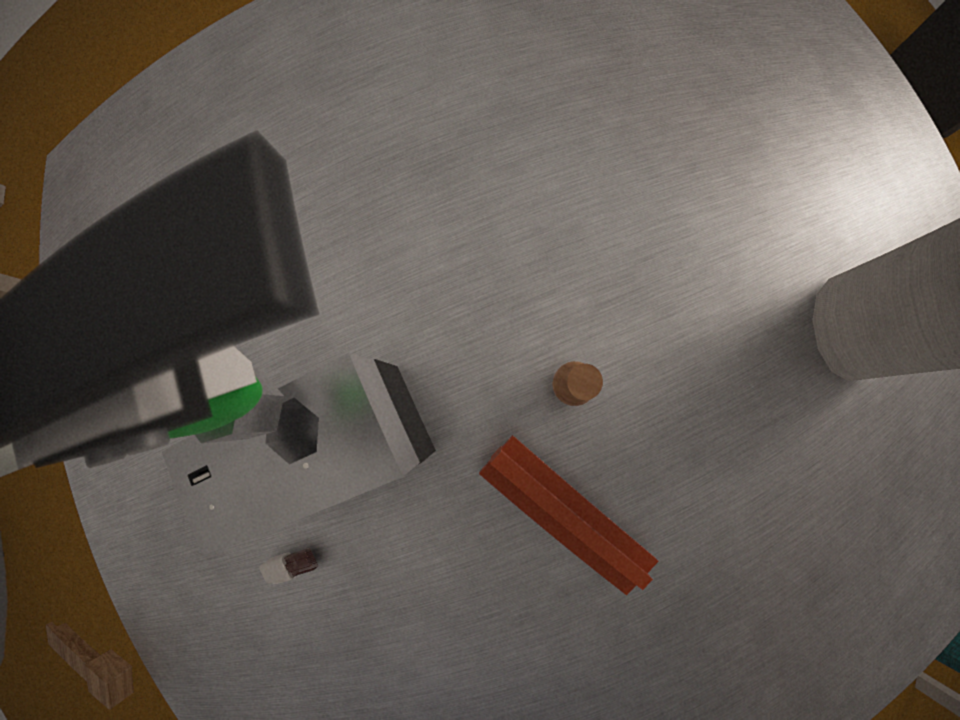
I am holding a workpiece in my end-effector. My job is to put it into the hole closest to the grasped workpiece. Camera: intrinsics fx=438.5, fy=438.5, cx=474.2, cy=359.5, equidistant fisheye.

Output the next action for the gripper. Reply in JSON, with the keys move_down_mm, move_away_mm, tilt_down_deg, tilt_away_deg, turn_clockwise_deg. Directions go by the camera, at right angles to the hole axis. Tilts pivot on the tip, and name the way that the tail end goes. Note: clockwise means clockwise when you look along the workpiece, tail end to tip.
{"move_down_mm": 9.9, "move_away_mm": -8.1, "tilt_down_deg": 2, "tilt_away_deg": 1, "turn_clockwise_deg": -8}
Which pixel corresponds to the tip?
(256, 405)
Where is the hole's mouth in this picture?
(291, 431)
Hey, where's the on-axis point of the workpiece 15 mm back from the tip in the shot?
(233, 404)
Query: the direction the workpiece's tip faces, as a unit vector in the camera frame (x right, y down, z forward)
[0.04, 0.11, 0.99]
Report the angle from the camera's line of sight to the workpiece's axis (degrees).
30.6
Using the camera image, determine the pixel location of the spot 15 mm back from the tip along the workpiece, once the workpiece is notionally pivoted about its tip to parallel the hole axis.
(232, 405)
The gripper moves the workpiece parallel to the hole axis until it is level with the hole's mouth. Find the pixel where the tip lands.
(269, 405)
